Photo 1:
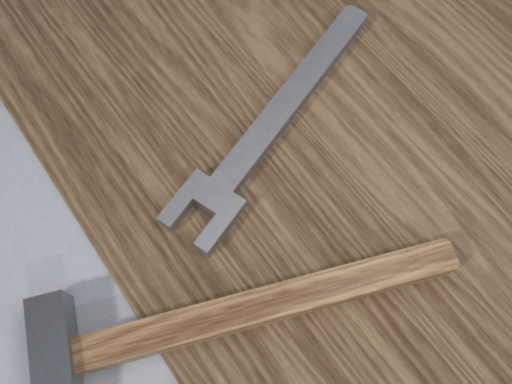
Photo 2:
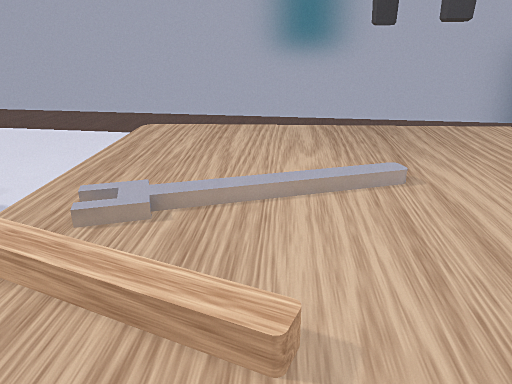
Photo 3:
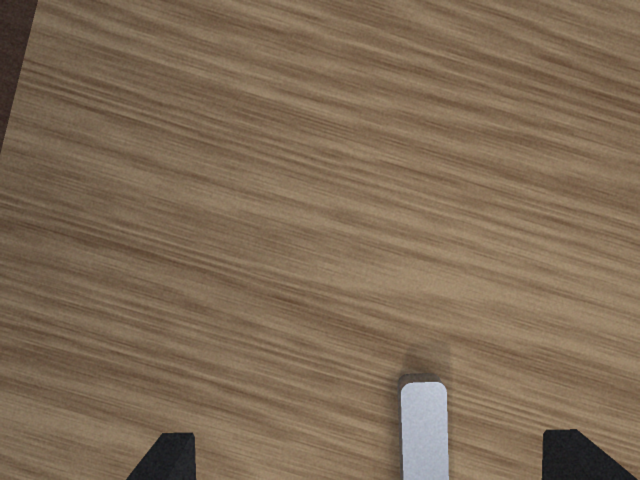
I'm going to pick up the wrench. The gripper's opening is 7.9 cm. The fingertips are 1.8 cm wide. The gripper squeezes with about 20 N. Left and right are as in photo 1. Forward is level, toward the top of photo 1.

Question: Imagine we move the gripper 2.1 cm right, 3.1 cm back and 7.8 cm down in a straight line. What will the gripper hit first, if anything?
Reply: Nothing
